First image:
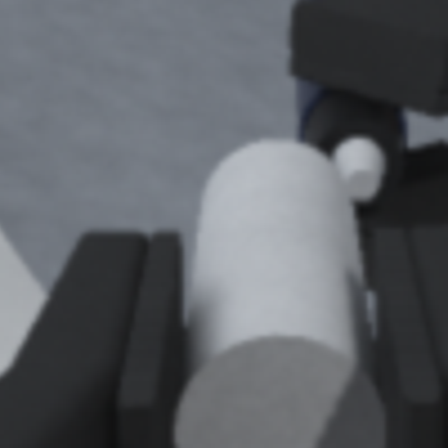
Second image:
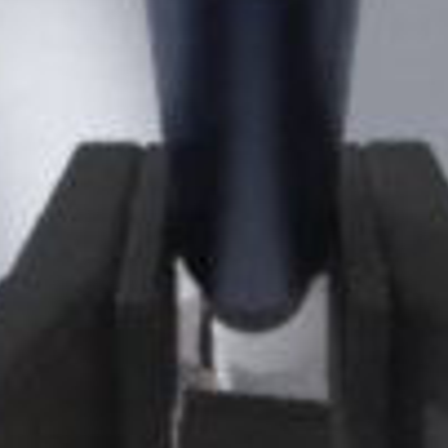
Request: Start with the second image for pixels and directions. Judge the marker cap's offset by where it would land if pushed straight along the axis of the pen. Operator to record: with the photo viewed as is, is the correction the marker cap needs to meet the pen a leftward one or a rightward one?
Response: Leftward
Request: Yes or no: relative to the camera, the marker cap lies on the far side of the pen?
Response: Yes
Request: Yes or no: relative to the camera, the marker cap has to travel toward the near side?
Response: Yes
